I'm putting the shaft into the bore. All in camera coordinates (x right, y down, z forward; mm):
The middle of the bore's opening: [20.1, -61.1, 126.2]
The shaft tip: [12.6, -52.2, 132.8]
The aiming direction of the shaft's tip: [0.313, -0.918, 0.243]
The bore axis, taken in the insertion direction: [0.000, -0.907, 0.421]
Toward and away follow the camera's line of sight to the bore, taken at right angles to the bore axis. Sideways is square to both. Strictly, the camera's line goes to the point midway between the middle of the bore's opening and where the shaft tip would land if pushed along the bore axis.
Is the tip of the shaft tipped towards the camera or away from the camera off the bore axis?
Towards

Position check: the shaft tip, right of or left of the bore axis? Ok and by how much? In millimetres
9.1 mm left

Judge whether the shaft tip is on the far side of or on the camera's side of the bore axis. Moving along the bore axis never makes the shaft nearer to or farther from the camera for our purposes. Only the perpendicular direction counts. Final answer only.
Far side

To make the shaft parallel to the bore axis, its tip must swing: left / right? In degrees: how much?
20° left
